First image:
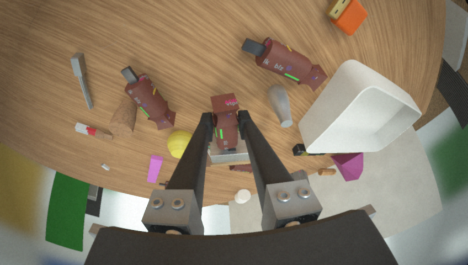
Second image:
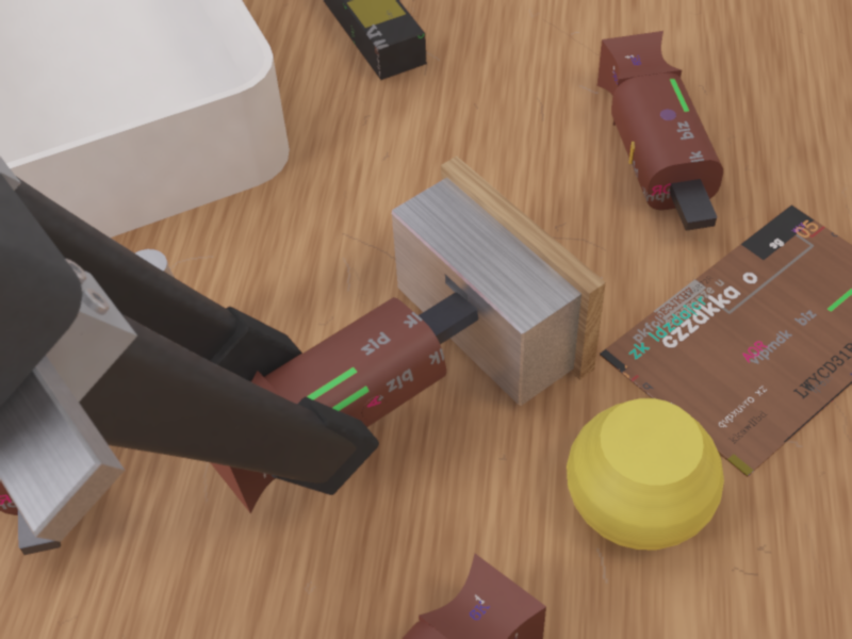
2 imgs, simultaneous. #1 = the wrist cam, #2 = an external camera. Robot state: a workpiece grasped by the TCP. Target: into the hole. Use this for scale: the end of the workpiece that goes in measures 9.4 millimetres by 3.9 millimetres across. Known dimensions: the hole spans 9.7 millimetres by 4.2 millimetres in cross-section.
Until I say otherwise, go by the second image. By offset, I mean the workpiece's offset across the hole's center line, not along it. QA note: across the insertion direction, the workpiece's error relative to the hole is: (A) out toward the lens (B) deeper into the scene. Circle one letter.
A
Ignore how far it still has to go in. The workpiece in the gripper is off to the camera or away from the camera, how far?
To the camera, 2.0 mm.
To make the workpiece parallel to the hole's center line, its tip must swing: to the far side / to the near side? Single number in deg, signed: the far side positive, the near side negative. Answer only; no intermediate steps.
2
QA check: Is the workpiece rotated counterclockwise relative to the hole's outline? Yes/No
Yes
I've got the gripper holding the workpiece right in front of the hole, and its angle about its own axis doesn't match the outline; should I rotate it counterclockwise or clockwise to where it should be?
Rotate it 9° clockwise.
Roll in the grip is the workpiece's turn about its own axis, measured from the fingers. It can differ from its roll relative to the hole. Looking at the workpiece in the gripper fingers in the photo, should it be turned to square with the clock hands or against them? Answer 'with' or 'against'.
with
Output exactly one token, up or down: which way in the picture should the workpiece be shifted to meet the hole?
up
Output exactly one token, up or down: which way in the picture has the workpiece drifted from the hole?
down
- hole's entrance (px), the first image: x=231, y=149
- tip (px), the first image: x=227, y=148
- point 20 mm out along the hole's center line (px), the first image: x=231, y=140
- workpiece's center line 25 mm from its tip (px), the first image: x=226, y=137
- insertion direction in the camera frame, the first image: [0.03, 0.55, 0.84]
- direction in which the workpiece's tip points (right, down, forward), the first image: [0.01, 0.57, 0.82]
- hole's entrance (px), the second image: x=456, y=288
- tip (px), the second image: x=467, y=305
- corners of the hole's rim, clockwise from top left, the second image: x=444, y=273, x=467, y=294, x=467, y=304, x=445, y=283
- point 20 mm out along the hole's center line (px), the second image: x=397, y=326
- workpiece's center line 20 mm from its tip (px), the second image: x=407, y=343
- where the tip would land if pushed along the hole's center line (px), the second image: x=469, y=304
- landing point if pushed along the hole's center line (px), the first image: x=227, y=148
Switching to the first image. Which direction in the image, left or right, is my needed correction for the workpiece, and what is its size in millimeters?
Right, 5.6 mm
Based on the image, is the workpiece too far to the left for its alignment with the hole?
Yes
